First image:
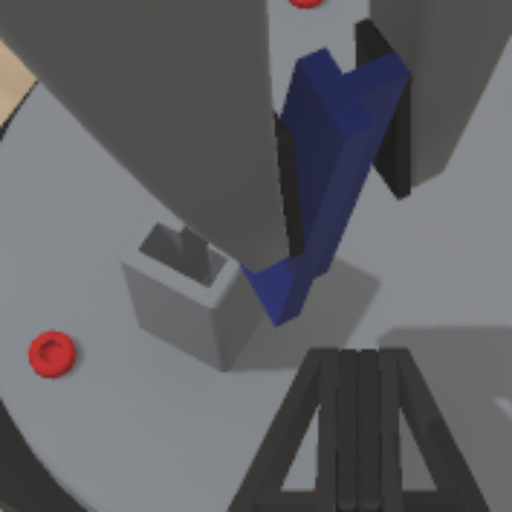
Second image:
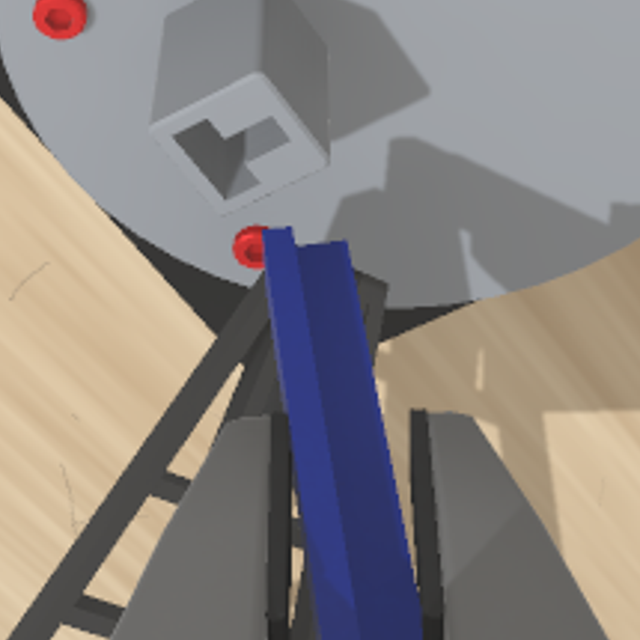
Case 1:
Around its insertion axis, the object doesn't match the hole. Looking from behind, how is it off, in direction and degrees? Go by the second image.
Clockwise by 30°
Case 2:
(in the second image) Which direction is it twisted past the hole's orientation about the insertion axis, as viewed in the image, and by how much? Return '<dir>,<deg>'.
clockwise,30
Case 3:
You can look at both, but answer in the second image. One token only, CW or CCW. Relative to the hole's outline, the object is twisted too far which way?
CW
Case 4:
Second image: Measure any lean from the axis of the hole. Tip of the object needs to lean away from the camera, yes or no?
Yes
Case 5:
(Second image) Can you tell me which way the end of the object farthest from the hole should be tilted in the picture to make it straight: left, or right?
Left
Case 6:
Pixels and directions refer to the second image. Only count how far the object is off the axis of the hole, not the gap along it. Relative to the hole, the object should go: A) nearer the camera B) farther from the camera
A
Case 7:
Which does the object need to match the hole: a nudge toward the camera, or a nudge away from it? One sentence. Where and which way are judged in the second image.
It needs a nudge toward the camera.
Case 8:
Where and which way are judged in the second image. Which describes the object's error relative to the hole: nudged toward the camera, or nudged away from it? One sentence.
It's nudged away from the camera.
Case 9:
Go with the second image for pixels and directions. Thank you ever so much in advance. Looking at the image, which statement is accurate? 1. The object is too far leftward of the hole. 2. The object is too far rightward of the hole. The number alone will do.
2
